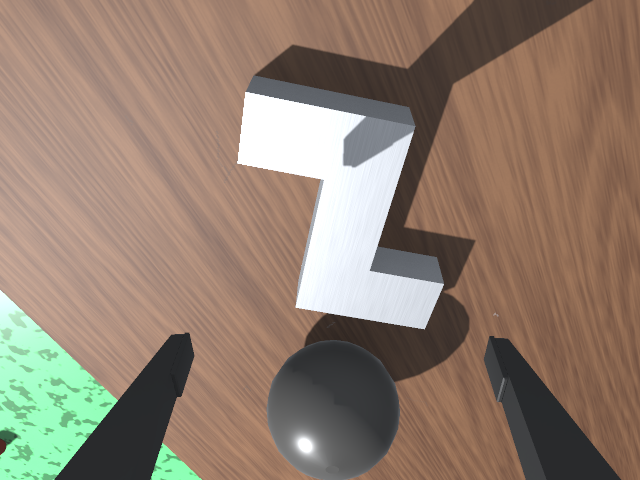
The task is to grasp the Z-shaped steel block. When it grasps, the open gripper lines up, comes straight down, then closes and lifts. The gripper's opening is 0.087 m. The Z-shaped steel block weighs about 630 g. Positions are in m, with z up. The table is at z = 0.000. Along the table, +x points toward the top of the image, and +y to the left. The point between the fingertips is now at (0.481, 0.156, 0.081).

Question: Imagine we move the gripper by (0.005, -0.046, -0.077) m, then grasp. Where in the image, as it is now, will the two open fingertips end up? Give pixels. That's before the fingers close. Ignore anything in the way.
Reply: (343, 204) and (554, 204)

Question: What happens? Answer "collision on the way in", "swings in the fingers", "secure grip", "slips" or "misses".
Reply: collision on the way in

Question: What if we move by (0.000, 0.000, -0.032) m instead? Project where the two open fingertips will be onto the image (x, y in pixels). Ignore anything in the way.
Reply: (214, 276) and (463, 278)

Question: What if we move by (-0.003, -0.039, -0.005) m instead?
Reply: (322, 342) and (608, 345)

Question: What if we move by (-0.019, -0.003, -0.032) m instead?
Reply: (228, 318) and (464, 321)

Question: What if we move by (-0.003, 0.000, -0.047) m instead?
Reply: (223, 258) and (454, 260)
